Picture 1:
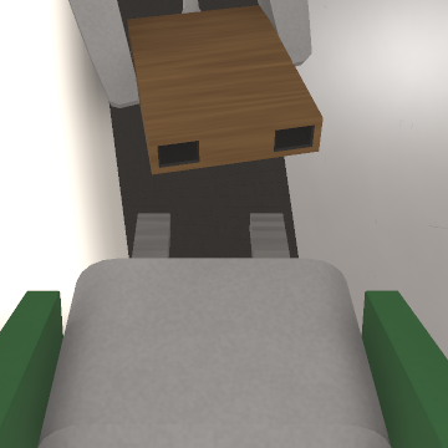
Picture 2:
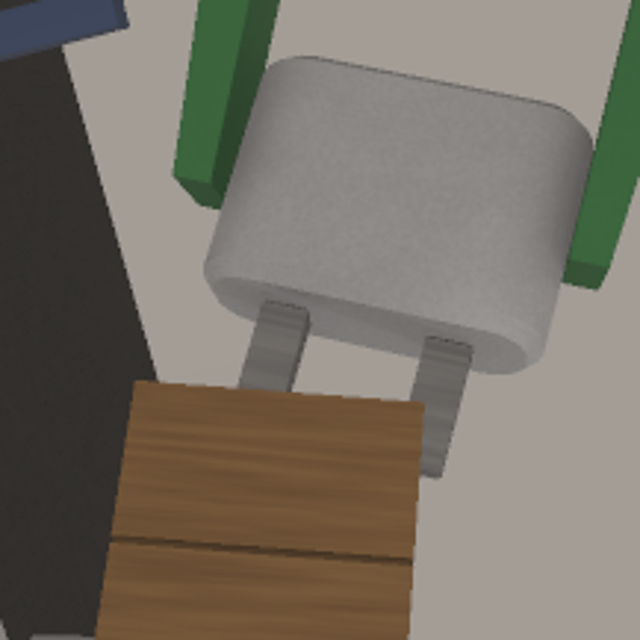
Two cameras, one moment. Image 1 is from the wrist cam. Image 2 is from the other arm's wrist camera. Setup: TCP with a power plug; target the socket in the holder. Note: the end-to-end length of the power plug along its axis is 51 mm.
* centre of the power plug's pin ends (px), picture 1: [210, 219]
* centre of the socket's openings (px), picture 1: [237, 146]
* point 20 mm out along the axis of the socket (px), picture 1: [264, 224]
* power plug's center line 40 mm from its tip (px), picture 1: [213, 401]
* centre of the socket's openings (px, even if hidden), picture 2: [281, 408]
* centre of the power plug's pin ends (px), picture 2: [333, 451]
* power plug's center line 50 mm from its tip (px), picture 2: [427, 114]
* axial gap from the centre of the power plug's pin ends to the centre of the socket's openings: 3 mm
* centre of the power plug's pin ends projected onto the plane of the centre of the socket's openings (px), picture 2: [332, 471]
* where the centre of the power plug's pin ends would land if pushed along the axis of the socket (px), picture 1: [207, 209]
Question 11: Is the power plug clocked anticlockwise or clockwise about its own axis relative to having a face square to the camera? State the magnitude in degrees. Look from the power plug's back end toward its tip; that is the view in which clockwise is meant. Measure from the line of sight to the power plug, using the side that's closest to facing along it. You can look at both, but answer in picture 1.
clockwise, 1°
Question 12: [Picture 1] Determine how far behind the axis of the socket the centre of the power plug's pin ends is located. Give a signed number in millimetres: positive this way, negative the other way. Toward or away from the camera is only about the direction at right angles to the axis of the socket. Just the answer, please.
14
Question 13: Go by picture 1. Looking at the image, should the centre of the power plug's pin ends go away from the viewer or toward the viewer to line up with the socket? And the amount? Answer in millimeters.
toward, 14 mm
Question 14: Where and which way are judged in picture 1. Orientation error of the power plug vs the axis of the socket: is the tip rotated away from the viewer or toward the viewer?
away
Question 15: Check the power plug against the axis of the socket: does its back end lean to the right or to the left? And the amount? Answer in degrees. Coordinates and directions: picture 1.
left, 8°
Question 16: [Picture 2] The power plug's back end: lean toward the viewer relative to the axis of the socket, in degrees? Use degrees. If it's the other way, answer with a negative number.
8
